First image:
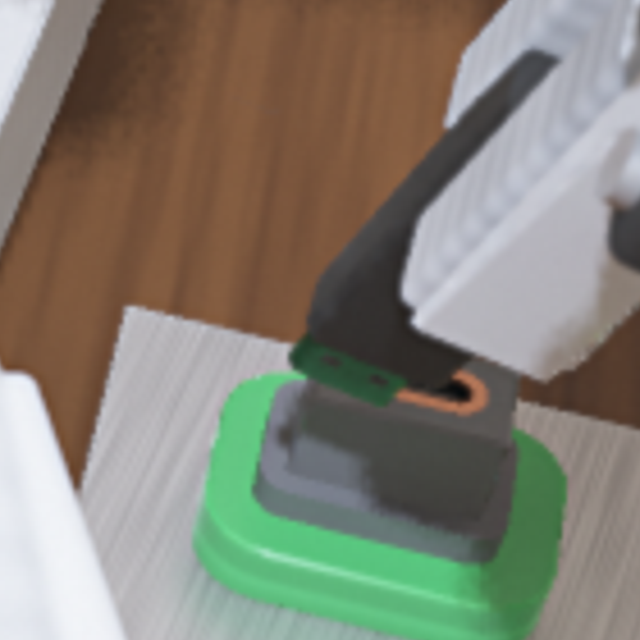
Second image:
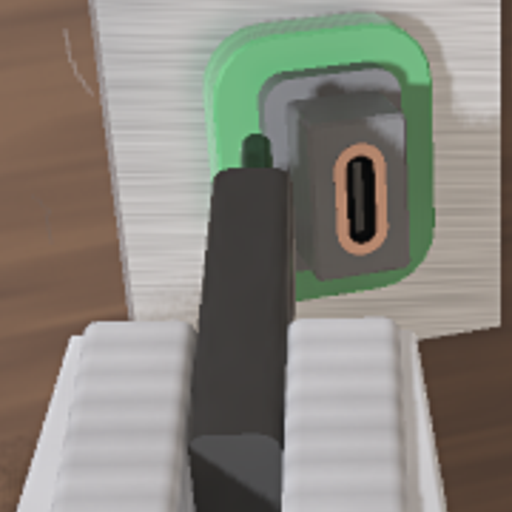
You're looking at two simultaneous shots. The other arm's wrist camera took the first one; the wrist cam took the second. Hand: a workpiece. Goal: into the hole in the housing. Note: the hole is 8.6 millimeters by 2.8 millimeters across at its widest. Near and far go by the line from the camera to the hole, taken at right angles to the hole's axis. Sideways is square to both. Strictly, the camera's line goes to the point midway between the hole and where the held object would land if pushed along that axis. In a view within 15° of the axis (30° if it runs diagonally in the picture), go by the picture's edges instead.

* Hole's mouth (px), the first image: (417, 382)
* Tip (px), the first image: (338, 377)
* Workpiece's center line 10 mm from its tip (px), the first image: (398, 313)
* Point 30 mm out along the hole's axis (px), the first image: (528, 69)
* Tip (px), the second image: (258, 175)
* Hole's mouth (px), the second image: (361, 199)
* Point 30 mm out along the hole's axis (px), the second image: (475, 330)
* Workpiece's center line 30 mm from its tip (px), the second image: (243, 413)
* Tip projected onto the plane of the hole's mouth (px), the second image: (237, 146)
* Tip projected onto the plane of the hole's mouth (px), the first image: (312, 456)

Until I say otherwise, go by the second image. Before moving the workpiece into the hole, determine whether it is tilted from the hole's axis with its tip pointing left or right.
Right

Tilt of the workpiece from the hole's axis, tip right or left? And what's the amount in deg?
Right, 15°

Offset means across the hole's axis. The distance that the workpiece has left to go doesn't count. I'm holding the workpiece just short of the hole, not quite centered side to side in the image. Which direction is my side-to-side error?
Leftward.

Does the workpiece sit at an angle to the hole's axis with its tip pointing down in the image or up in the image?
Up

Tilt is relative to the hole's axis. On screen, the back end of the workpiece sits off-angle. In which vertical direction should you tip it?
Up

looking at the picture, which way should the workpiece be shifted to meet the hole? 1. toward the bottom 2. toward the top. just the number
1

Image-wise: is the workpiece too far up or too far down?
Too far up

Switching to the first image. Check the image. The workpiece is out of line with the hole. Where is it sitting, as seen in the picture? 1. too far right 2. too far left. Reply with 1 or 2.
2
